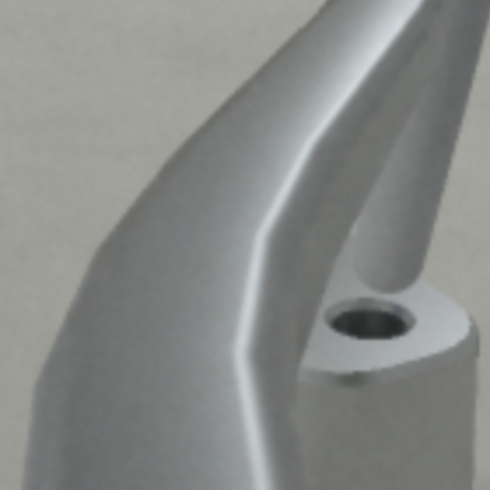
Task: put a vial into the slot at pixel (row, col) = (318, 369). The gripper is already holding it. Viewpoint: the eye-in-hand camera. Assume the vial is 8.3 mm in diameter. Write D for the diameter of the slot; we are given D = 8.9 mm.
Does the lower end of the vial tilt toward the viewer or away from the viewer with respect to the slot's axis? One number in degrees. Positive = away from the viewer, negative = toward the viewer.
15.4

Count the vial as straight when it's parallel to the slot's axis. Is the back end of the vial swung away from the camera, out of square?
No

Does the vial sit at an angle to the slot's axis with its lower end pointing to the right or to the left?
left

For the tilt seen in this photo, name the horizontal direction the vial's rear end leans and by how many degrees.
Right, 9.7°

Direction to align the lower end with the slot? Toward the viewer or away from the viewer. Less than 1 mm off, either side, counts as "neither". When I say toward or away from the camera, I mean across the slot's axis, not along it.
away

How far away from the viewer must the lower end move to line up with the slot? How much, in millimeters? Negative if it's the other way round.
8.7

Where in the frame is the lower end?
(380, 283)

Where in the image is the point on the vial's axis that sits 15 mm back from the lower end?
(407, 177)

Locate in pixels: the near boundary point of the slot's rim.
(369, 336)

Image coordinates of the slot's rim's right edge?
(407, 320)

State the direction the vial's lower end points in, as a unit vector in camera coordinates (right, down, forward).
[-0.15, 0.88, 0.45]

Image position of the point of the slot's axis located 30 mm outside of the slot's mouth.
(376, 74)

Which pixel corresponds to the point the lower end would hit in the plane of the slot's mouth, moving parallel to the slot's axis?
(378, 354)

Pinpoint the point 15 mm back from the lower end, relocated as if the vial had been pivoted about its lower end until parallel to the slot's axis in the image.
(384, 156)

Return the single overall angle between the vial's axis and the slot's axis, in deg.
18.2
